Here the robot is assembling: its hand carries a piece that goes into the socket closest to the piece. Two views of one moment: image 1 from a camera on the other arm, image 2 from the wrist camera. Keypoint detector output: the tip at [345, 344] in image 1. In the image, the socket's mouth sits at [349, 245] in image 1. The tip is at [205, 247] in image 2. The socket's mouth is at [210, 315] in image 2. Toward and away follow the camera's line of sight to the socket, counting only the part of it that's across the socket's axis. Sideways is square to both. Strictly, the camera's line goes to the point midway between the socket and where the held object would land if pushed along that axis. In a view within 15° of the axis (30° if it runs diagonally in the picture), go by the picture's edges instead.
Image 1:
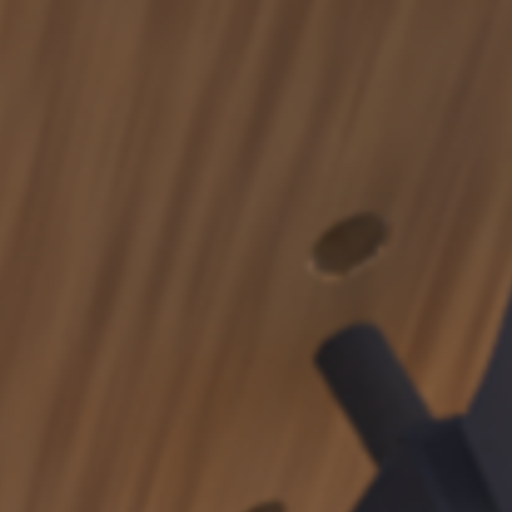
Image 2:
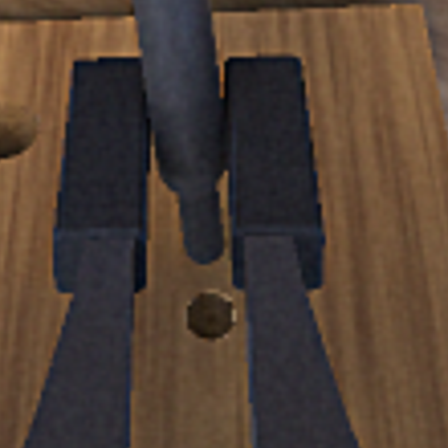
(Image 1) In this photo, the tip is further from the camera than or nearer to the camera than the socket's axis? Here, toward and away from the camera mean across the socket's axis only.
Further
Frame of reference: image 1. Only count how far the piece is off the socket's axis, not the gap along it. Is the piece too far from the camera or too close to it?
Too far from the camera, by 6.0 mm.
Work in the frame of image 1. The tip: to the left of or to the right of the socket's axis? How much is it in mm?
Left, 3.6 mm
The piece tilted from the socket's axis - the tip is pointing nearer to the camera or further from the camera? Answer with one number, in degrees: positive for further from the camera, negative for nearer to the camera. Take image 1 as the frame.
-7
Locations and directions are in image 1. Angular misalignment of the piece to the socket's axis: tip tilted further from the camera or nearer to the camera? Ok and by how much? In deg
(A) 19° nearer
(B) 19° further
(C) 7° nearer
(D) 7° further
C
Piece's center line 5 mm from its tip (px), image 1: [386, 411]
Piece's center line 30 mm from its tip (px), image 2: [177, 42]
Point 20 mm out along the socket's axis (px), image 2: [201, 197]
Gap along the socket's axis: 1.9 mm
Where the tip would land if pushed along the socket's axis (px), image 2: [206, 258]
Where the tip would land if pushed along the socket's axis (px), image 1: [330, 320]
